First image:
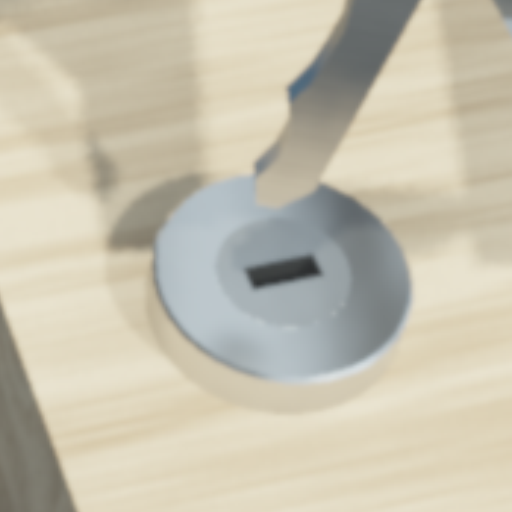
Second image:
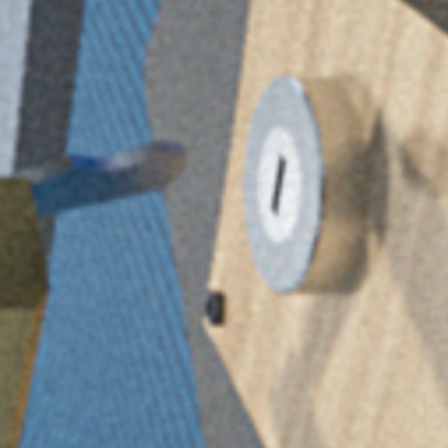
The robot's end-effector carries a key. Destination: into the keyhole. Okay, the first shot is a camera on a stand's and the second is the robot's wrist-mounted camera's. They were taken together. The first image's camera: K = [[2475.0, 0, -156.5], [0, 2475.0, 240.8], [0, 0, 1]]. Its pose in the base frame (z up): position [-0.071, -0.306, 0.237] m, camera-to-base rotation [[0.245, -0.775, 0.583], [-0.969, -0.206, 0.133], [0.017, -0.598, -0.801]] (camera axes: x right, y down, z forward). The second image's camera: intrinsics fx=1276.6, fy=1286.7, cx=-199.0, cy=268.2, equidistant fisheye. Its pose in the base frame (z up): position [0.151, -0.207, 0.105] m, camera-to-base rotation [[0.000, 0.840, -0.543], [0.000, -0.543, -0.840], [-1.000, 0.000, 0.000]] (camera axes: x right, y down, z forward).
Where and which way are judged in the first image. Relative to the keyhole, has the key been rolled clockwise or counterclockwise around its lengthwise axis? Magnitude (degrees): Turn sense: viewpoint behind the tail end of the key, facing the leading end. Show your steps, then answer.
Across its leading end, its midline runs from x=255, y=195 to x=276, y=199
Matched to the keyhole, that would run from x=256, y=197 to x=275, y=196
So it's rolled about 17° clockwise
So: clockwise, 17°

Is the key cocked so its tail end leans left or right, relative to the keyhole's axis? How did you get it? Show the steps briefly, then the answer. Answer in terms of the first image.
Leading end at x=266, y=197
20 mm back along its center line: x=352, y=40
If it were straight, that would be at x=303, y=48
The difference has a component of 45.1 px right
At about 12.29 px/mm, that's 45.1 / 12.29 = 3.7 mm
Its tail end leans asin(3.7 / 20) = 11° that way, so its leading end points left
So: right

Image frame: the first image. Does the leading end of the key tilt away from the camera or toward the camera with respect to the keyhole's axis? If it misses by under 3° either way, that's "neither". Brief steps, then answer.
Leading end at x=266, y=197
20 mm back along its center line: x=352, y=40
If it were straight, that would be at x=303, y=48
The difference has a component of 24.0 px away from the camera
At about 8.96 px/mm, that's 24.0 / 8.96 = 2.7 mm
Its tail end leans asin(2.7 / 20) = 8° that way, so its leading end points toward the camera
So: toward

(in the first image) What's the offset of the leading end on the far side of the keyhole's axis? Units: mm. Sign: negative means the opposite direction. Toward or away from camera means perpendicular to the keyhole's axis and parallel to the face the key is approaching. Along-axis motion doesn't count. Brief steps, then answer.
The first image: leading end at x=266, y=197, keyhole at x=283, y=272
The second image: leading end at x=184, y=156, keyhole at x=278, y=185
Let g be the gap along the axis, d the offset away from the first image's camera, and s the offset to the right in the first image
s ≈ -3.2 mm
In the first image it looks 6.0 mm out along the axis: 0.61 g + 0.79 d + 0.01 s = 6.0
In the second image it looks 10.3 mm out along the axis: 0.93 g - 0.2 d + 0.3 s = 10.3
Solving: g = 11.8 mm, d = -1.5 mm
So: -1.5
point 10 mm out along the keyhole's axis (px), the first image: x=300, y=206
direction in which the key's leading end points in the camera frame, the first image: [-0.23, 0.64, 0.73]
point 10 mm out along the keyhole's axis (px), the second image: x=195, y=183
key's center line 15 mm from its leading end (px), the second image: x=51, y=184
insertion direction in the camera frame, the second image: [1.00, 0.00, 0.00]
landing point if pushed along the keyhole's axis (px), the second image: x=285, y=158
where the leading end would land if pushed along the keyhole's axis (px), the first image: x=246, y=275

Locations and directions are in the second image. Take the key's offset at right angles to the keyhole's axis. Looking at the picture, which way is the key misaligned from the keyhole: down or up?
Up
